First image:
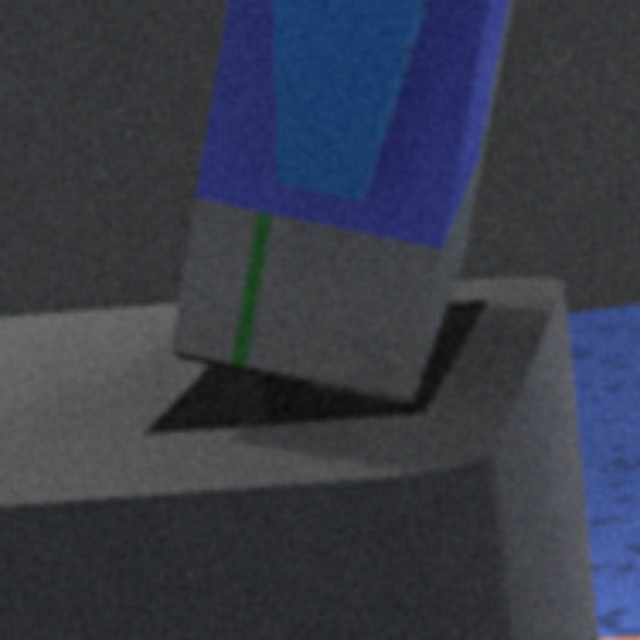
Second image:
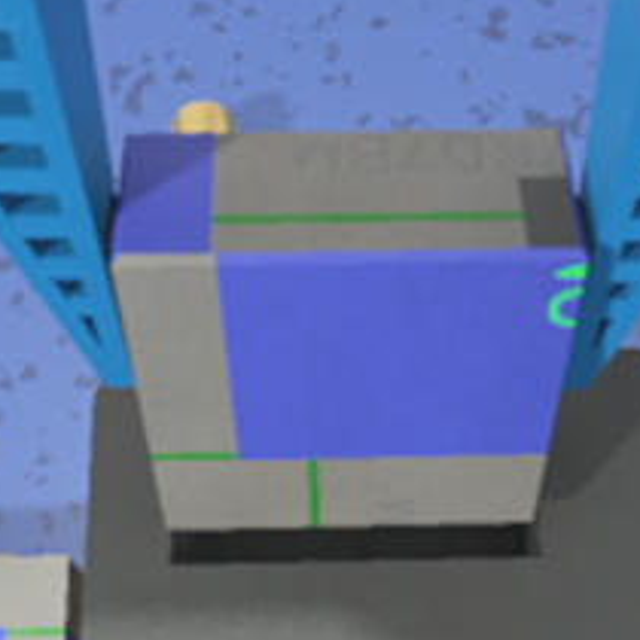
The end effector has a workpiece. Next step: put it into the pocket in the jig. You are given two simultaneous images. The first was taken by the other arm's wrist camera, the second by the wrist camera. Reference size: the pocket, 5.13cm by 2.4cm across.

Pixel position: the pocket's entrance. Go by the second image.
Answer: [354, 480]
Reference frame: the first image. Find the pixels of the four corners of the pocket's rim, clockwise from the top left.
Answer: [256, 317], [489, 298], [425, 413], [141, 435]
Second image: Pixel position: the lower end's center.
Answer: [347, 468]
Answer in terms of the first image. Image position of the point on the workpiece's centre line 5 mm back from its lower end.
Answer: [337, 261]
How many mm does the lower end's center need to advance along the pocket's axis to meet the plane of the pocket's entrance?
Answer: 4.3 mm
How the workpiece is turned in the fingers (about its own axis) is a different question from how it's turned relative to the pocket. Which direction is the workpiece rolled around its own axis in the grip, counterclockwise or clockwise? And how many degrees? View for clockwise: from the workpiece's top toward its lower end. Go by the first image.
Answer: 1.8° counterclockwise
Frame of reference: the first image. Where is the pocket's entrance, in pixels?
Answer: [332, 360]
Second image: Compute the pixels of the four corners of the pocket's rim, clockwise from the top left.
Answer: [174, 406], [535, 396], [542, 557], [169, 565]
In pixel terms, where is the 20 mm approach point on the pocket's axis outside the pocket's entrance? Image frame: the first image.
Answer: [307, 146]
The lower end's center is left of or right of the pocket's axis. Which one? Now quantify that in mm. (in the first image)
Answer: 0.1 mm right
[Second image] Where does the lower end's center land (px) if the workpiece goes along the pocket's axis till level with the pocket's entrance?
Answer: [349, 480]
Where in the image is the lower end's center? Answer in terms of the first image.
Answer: [328, 313]
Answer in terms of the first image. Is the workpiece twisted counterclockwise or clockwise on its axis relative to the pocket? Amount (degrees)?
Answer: 1.8° counterclockwise
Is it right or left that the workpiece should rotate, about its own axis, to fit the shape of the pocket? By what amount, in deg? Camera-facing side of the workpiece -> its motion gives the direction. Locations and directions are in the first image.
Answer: 1.8° left
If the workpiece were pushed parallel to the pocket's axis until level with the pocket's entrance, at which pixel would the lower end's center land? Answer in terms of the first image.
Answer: [333, 358]
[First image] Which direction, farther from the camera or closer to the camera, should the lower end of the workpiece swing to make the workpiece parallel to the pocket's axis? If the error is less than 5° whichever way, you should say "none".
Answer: closer
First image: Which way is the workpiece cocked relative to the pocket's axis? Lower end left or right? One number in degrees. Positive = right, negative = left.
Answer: -16.1
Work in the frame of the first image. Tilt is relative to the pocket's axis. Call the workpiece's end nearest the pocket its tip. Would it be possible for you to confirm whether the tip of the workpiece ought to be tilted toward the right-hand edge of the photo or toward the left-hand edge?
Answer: It ought to be tilted toward the right-hand edge.
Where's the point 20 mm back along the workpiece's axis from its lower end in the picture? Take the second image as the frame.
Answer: [347, 361]
